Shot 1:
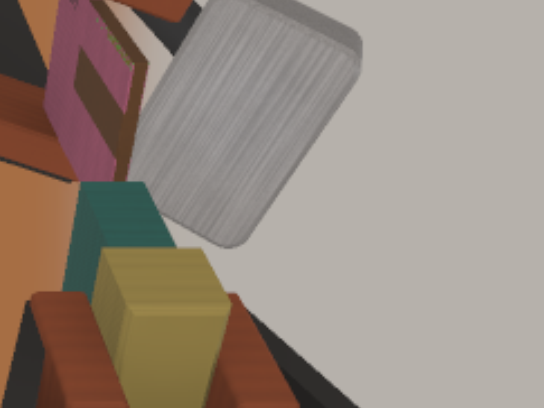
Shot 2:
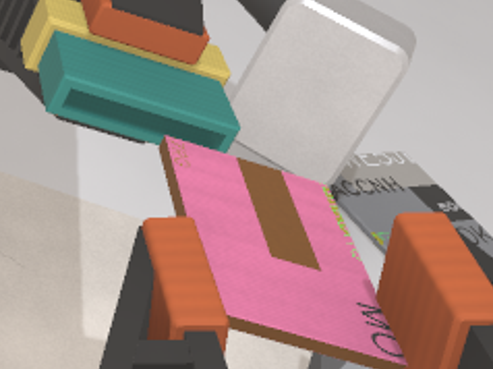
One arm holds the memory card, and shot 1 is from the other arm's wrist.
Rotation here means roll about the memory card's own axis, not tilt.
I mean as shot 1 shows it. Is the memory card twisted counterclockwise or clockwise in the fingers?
Counterclockwise
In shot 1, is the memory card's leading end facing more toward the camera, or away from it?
Toward
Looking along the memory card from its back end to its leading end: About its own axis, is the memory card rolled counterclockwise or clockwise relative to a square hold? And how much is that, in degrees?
Clockwise, 19.8°
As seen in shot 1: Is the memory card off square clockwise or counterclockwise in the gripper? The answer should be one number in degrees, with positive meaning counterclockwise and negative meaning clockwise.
+19.8
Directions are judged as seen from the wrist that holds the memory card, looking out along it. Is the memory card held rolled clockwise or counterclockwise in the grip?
Clockwise
